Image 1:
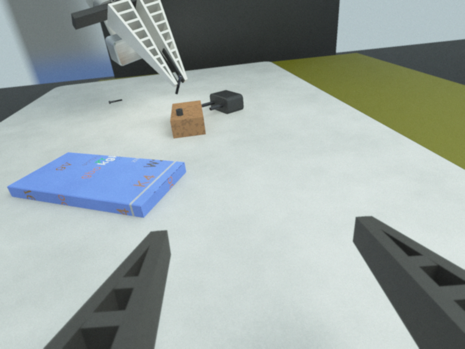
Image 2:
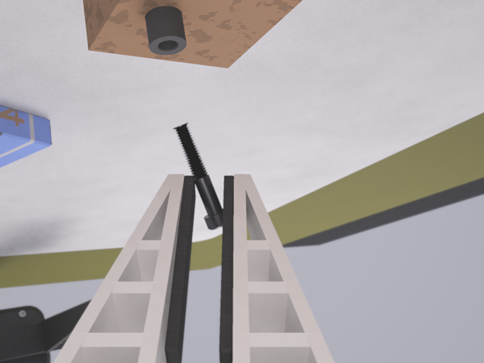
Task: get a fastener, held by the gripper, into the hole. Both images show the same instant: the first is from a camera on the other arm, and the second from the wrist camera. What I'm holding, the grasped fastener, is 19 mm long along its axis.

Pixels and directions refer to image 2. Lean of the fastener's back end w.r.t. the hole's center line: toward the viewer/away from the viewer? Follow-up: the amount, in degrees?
away, 21°
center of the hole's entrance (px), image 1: x=179, y=109
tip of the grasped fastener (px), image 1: x=176, y=93
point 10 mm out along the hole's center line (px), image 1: x=177, y=99
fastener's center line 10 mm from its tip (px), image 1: x=178, y=84
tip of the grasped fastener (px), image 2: x=180, y=125
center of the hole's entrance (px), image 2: x=168, y=45
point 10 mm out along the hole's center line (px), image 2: x=175, y=95
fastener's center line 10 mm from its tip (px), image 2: x=201, y=177
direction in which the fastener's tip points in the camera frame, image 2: [-0.36, -0.92, -0.13]
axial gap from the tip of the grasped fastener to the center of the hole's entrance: 15.7 mm
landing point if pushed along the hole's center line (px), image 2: x=168, y=46
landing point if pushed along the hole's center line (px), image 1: x=179, y=109
